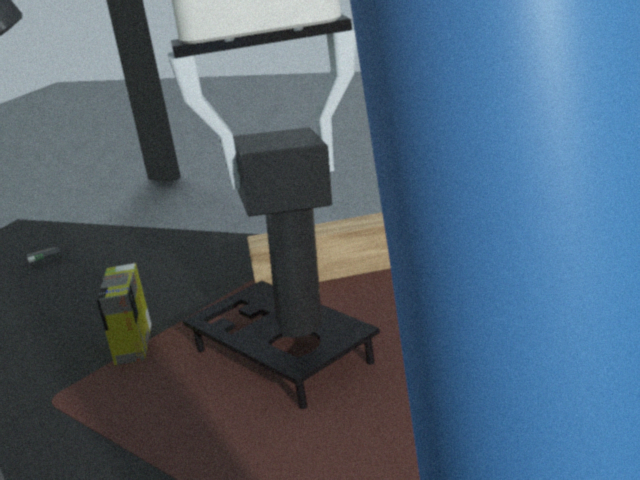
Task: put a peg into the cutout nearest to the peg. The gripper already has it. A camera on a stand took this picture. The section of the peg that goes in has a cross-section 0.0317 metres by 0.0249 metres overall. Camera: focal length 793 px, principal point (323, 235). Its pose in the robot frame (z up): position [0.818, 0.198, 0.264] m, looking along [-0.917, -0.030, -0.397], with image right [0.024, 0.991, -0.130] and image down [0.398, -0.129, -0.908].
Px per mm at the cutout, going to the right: 1.7
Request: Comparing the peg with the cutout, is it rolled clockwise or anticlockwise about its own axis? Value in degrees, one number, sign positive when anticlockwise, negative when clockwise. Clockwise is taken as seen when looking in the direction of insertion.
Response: -30
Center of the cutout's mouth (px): (293, 343)
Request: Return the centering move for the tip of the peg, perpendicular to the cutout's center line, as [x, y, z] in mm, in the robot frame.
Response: [-6.9, -3.0, 0.0]
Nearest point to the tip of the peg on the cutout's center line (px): (289, 319)
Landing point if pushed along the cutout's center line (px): (298, 348)
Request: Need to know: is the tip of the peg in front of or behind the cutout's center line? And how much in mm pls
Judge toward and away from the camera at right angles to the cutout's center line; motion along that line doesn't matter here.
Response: In front, 7.1 mm
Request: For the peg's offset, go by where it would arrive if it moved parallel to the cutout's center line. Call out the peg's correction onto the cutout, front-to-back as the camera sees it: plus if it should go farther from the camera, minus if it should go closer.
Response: +7.1 mm
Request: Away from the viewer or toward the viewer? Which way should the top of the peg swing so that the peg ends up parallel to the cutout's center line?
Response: Toward
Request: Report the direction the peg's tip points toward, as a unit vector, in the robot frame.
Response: [0.06, -0.06, -1.00]
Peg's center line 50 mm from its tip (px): (287, 242)
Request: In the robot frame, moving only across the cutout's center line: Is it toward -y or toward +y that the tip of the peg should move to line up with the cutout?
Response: -y
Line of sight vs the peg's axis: 64°
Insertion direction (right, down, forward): [0.13, 0.91, 0.40]
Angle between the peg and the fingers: 5°
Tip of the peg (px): (294, 324)
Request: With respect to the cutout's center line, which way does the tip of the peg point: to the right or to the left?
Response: Left
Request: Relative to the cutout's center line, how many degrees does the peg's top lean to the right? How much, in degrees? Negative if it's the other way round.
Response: +4
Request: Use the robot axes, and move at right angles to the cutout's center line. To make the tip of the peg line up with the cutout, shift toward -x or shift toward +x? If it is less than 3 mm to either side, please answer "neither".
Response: -x
